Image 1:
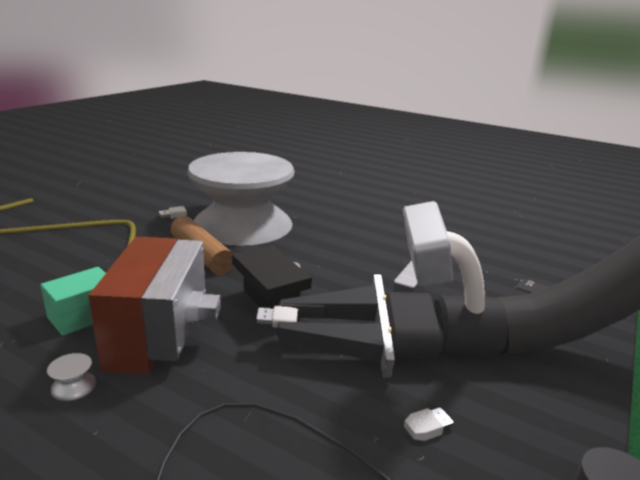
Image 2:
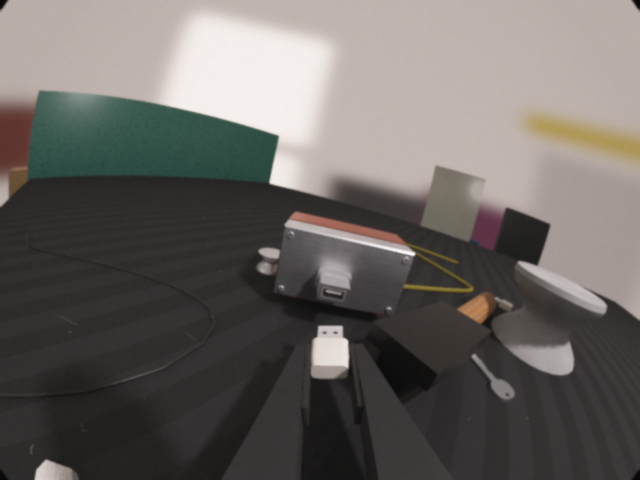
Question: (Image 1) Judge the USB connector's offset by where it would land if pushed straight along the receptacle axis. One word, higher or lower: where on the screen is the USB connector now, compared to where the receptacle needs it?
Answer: lower
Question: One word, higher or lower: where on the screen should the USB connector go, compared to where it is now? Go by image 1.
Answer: higher
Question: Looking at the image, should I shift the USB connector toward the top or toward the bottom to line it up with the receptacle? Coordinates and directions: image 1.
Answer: Shift it toward the top of the image.
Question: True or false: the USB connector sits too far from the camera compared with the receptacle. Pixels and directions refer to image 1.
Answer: True
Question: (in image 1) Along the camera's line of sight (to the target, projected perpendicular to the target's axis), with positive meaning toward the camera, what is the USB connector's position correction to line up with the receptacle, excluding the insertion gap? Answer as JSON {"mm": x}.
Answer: {"mm": 2}
